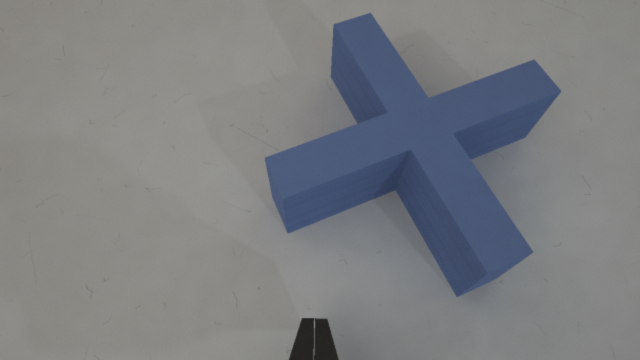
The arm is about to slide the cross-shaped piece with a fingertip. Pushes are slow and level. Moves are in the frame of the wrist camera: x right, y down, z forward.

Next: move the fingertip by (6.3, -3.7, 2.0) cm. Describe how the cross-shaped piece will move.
It slides, and turns counterclockwise by about 25° (seen from above).

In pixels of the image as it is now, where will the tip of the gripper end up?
(490, 212)

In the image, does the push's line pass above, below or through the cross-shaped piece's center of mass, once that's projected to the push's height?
Below it
